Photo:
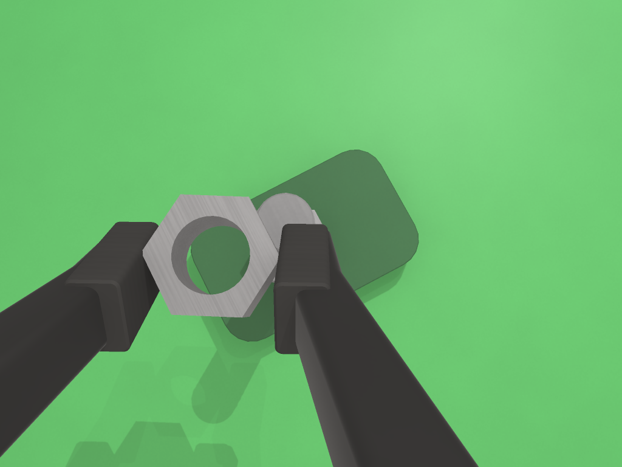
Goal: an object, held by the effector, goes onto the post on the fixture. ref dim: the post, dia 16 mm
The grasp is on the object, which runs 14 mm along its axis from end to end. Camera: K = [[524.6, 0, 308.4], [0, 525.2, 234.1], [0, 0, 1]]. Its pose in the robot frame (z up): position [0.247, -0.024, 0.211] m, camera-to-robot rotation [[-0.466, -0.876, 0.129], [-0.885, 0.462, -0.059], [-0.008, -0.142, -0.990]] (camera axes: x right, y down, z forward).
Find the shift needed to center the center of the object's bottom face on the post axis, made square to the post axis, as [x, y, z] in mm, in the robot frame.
[3.2, -17.9, 0.0]
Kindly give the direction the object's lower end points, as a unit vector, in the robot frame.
[0.00, 0.00, -1.00]
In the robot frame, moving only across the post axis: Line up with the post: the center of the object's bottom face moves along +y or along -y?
-y
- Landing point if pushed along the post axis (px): x=228, y=264
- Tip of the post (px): x=284, y=221
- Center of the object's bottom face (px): x=221, y=260
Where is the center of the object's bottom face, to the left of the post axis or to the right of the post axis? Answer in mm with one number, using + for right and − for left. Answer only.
-14.3
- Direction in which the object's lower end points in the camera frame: [0.01, 0.14, 0.99]
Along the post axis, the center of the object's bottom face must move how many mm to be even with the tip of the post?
Can't tell exactly from nearly end-on: about 7 to 21 mm. A side view would settle it.
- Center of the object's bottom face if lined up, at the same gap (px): x=282, y=214
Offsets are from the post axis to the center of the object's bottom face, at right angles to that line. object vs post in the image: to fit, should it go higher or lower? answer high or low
high
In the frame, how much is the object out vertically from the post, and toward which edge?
11.2 mm, toward the bottom edge
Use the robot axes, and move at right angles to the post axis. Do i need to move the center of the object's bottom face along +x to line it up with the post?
Yes
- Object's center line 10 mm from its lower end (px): x=213, y=256
